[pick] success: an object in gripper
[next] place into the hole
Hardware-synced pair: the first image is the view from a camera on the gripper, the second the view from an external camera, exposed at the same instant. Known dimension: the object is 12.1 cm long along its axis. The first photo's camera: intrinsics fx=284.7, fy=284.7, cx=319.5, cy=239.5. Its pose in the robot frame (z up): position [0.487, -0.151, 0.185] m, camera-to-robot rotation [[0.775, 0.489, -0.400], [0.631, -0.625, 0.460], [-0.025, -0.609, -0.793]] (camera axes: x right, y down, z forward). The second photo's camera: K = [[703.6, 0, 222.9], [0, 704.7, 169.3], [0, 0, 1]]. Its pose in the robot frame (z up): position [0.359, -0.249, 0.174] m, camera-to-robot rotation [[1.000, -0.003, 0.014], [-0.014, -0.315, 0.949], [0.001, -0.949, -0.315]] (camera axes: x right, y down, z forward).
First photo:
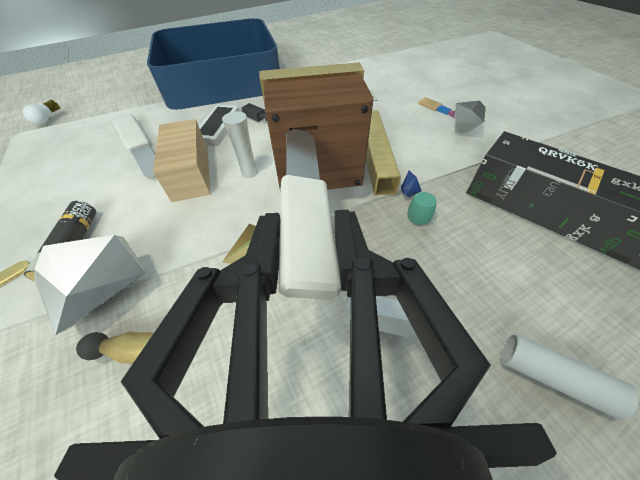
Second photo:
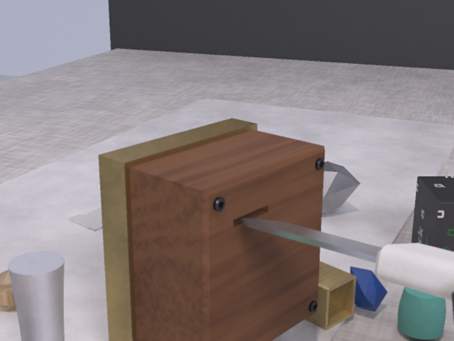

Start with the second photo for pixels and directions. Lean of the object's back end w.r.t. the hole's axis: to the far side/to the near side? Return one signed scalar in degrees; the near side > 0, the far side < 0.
5.1
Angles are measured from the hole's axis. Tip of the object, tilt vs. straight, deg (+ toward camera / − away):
-5.1°
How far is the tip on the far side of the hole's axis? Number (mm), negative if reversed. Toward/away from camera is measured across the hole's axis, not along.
-2.3
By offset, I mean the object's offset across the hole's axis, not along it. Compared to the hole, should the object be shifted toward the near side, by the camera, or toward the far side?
Toward the far side, 2.3 mm.
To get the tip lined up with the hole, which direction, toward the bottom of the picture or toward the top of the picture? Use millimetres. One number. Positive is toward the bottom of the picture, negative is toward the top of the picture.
-1.3
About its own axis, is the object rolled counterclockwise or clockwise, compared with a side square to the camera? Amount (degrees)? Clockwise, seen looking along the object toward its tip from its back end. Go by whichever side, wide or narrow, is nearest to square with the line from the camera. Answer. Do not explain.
Counterclockwise, 10.0 degrees
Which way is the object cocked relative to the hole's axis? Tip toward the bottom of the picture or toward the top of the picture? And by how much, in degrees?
Down, 2.5 degrees
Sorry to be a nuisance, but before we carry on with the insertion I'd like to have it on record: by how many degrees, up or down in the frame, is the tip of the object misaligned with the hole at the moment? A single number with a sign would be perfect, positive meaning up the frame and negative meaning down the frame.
-2.5°
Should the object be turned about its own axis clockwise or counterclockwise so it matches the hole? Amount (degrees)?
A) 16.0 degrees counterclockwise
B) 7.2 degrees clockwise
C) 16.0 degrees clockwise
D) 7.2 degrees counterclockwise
A
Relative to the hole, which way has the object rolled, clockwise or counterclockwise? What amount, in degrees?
Clockwise, 16.0 degrees
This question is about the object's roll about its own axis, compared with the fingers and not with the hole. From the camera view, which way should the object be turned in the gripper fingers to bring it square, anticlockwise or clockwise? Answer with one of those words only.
anticlockwise
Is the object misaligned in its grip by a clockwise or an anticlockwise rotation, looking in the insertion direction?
Clockwise
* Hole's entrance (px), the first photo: (303, 128)
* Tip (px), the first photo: (300, 130)
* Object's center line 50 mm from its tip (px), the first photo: (303, 176)
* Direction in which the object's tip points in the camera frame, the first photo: [-0.08, -0.74, 0.67]
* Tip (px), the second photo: (249, 219)
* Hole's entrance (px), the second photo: (251, 216)
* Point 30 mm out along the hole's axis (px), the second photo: (325, 240)
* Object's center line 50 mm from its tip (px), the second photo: (377, 254)
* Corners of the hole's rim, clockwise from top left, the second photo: (233, 219), (268, 204), (268, 212), (233, 228)
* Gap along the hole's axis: 1.4 mm
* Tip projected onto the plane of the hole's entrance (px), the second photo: (246, 218)
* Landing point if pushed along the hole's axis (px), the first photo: (299, 129)
